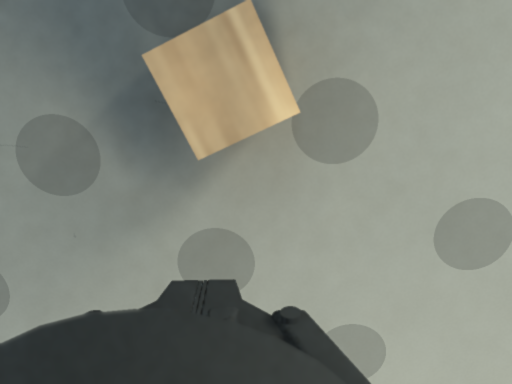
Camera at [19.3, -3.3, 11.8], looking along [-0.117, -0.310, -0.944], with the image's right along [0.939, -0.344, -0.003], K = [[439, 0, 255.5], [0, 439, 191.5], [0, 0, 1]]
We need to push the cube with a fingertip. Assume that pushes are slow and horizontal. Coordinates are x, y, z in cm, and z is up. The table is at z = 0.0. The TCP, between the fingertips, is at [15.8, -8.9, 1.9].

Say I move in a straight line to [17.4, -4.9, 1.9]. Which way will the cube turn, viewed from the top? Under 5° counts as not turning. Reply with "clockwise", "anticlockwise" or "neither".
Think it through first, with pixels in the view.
The push goes from [204, 299] to [199, 135].
In the view, it goes mostly up.
The center of mass is at [226, 79].
The push's line passes left of the center of mass.
Pushing up, left of the center of mass, turns it clockwise.
Answer: clockwise
